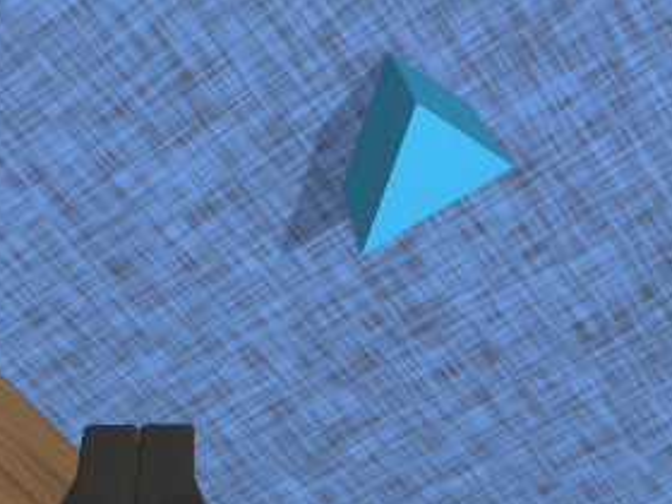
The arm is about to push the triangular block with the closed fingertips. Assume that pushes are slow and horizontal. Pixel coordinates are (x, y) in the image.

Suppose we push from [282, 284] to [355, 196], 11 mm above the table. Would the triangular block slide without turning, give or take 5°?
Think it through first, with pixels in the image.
In the image, it goes mostly up.
The center of mass is at [413, 144]. Projected to the push's height, it's at [407, 132].
The push's line passes through the center of mass.
Pushing up, through the center of mass, slides it with almost no turn.
Answer: Yes.
